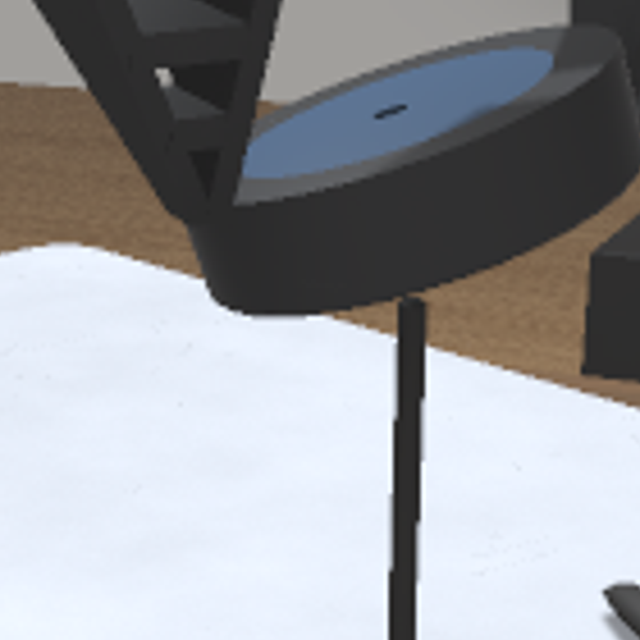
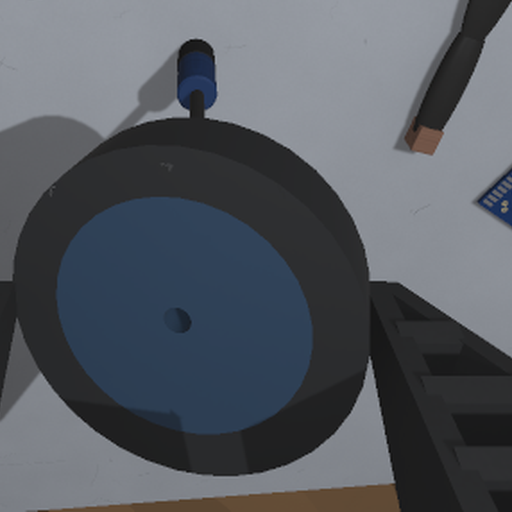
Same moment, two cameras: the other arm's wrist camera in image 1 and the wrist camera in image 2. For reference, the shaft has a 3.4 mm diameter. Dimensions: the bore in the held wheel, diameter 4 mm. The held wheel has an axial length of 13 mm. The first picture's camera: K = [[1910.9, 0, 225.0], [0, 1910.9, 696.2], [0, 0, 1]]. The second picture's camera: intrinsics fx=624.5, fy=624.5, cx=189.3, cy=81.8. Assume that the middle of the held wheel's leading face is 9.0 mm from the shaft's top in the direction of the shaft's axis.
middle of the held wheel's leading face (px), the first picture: [423, 223]
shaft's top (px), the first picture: [412, 299]
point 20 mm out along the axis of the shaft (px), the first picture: [418, 121]
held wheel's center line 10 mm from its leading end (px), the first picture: [398, 138]
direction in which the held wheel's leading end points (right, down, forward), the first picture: [0.32, 0.83, 0.45]
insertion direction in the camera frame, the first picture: [0.01, 0.89, 0.45]
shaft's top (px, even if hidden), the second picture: [200, 227]
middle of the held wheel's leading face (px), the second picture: [201, 270]
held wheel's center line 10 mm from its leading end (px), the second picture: [183, 307]
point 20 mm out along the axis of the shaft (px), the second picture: [202, 316]
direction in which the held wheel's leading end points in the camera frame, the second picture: [0.27, -0.24, 0.93]
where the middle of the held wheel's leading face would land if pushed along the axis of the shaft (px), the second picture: [200, 234]
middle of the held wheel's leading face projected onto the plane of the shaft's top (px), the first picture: [420, 302]

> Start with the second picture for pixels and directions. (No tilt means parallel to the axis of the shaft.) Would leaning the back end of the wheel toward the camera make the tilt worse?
Yes

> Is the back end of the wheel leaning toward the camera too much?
Yes

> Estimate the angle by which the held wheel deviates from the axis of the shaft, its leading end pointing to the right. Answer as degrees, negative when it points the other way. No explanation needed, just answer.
15

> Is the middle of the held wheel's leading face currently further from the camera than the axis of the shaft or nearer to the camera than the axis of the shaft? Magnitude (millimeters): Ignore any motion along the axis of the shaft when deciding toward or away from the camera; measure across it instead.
further, 1.4 mm

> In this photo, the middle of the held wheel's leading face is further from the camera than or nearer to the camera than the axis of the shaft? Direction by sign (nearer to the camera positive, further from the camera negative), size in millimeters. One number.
-1.4
